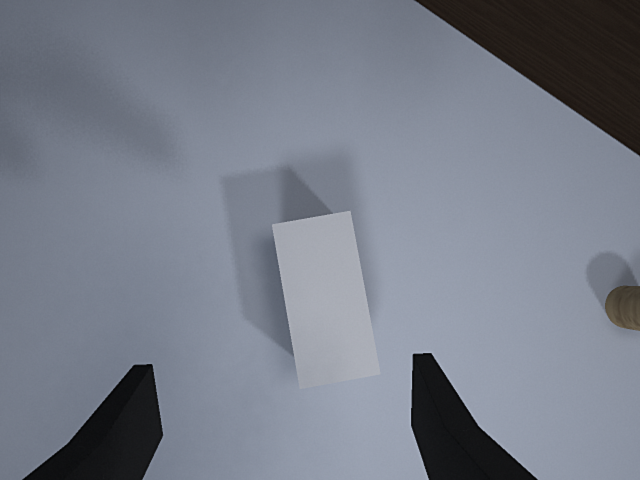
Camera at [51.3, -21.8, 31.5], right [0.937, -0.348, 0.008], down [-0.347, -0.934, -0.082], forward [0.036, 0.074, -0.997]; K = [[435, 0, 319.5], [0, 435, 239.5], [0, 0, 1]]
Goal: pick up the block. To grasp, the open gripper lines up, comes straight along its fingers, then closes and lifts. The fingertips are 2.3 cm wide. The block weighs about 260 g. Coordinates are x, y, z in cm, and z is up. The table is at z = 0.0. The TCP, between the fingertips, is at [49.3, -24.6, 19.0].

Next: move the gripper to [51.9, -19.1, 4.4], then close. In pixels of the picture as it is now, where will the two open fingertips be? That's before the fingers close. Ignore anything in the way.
[254, 232] and [367, 228]

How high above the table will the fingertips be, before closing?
4.4 cm

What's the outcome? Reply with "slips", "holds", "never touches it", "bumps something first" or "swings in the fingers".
holds
